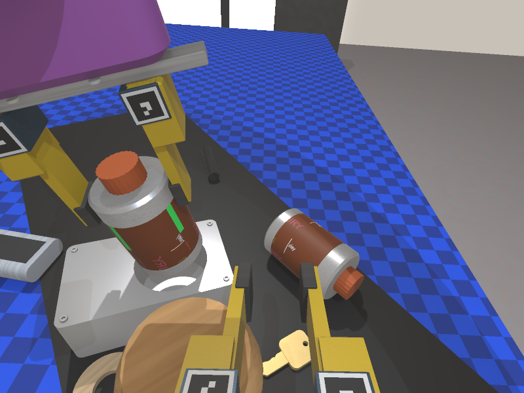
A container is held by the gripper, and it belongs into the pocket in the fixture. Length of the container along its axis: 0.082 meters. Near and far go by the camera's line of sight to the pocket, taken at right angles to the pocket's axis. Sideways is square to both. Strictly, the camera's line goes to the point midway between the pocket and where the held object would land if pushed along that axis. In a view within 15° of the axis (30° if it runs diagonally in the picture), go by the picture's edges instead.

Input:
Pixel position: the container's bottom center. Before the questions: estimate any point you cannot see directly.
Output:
(172, 249)

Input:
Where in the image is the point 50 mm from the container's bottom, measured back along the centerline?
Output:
(142, 203)

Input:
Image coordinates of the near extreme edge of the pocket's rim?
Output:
(176, 289)

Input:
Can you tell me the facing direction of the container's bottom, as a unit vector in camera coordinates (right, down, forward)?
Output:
[0.15, 0.68, 0.71]

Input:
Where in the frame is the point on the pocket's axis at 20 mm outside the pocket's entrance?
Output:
(167, 242)

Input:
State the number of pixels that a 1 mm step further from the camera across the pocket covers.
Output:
1.0

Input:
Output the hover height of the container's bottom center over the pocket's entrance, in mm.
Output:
9.0 mm

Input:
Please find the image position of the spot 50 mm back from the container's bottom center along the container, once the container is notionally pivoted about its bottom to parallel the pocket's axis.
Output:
(161, 196)

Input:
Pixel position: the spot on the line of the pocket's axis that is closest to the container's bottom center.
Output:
(169, 252)

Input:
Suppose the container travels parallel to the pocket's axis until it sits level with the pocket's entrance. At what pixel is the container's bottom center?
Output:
(173, 257)

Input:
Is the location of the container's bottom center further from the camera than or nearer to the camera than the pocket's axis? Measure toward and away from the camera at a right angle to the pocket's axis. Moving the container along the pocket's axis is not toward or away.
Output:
Further

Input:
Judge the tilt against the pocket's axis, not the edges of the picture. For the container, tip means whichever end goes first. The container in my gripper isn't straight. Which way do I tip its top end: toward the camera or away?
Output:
Away from the camera.

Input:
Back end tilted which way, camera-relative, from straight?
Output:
Toward the camera.

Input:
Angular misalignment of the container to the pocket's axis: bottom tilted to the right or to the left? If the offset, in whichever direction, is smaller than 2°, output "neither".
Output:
Right

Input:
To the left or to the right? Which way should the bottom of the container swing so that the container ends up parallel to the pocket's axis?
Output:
Left
